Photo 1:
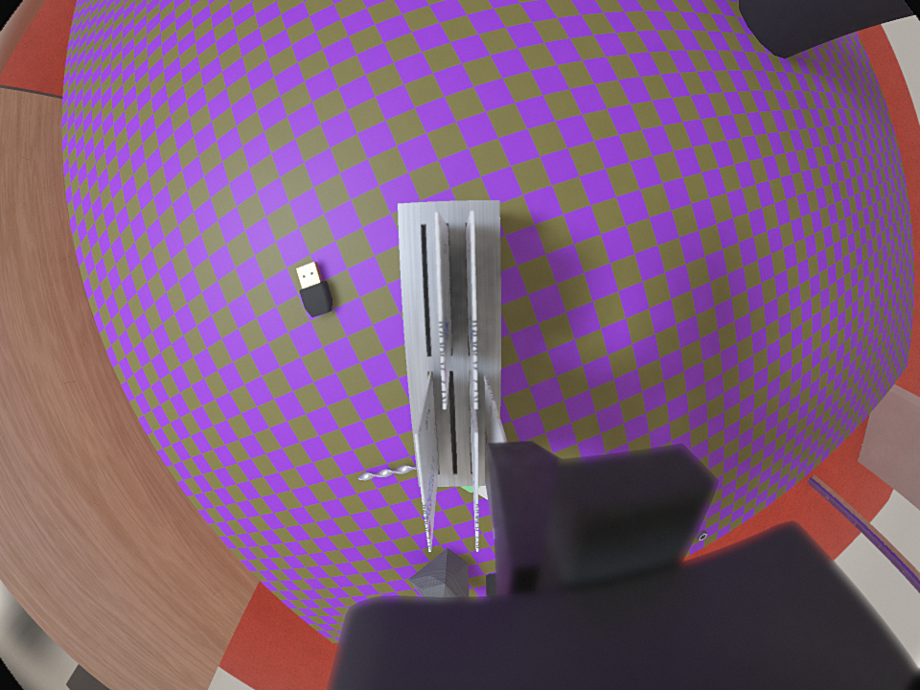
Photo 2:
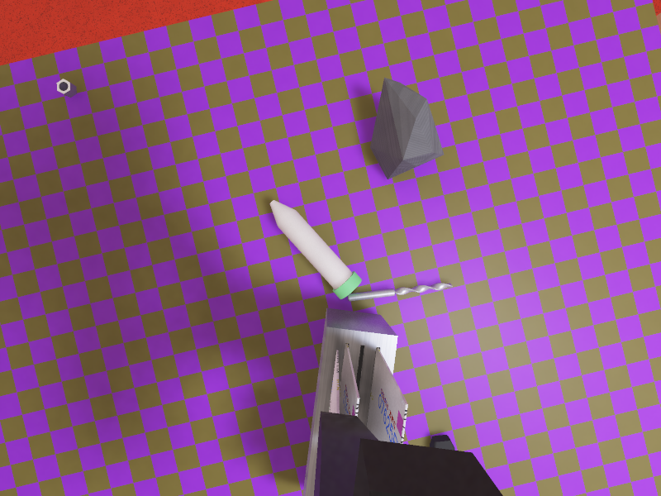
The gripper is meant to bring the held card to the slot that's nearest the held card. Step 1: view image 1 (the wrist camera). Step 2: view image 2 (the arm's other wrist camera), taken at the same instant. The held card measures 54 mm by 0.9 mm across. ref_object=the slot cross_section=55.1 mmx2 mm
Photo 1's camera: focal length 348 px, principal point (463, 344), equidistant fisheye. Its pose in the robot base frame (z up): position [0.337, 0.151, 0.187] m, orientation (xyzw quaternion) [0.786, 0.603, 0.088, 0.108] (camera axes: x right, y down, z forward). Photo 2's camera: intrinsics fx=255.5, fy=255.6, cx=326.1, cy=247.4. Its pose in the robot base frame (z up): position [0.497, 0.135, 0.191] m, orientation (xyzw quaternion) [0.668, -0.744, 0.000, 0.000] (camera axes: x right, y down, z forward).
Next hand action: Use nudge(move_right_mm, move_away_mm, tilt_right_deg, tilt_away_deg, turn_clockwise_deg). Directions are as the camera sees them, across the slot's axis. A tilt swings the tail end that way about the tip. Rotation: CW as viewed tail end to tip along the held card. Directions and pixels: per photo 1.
nudge(-14.6, 0.6, -2, 0, 0)
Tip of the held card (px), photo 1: (485, 432)
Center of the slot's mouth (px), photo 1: (453, 427)
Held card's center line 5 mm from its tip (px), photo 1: (487, 438)
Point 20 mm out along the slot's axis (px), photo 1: (452, 450)
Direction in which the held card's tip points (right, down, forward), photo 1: [-0.05, -0.27, 0.96]
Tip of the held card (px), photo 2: (331, 399)
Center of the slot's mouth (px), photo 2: (356, 393)
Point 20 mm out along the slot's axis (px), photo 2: (361, 417)
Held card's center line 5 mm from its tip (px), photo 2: (330, 405)
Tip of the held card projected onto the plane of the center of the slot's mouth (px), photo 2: (330, 392)
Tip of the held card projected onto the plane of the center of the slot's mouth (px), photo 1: (484, 424)
